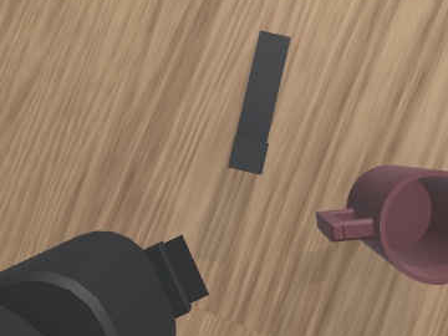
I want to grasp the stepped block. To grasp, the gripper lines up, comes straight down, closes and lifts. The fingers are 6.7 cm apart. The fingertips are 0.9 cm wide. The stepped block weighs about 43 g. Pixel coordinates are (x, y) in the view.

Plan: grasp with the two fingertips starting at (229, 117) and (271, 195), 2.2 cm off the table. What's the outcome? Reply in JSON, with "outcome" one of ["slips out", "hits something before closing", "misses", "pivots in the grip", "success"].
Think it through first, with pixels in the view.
Way in: clear.
The fingers overlap it by 1.8 cm from their tips.
Width at the pads: 3.3 cm
Once gripped, the pads press on it head-on.
Weight: about 43 g
Center of mass: (255, 120), 2.7 cm horizontally from the middle of where it's gripped
The pads can hold that.
Answer: {"outcome": "success"}
